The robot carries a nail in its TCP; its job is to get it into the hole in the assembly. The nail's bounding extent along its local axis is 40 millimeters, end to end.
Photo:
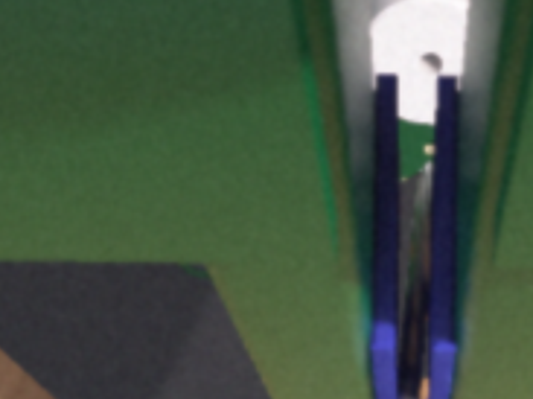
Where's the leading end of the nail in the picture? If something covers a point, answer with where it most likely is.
(429, 162)
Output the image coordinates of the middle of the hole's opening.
(430, 63)
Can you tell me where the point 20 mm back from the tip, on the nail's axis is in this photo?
(417, 294)
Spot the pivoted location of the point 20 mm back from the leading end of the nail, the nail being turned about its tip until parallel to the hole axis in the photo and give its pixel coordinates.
(428, 285)
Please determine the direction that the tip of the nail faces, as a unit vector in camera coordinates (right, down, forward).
[0.07, -0.78, 0.62]
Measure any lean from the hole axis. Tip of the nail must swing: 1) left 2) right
1
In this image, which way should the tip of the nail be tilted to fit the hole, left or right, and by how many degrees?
Left, 3 degrees
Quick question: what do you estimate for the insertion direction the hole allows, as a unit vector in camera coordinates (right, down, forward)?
[0.02, -0.75, 0.67]
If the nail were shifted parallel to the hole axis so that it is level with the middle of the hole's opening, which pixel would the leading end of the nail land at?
(430, 70)
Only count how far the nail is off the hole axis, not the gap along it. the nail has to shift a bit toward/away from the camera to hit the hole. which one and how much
toward, 1 mm
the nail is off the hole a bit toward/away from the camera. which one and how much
away, 1 mm
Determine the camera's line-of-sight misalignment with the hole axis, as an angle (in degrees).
33
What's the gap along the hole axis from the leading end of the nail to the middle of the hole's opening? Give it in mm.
17 mm
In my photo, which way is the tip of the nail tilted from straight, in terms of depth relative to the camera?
Toward the camera
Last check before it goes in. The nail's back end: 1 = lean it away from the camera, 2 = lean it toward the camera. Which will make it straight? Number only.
2
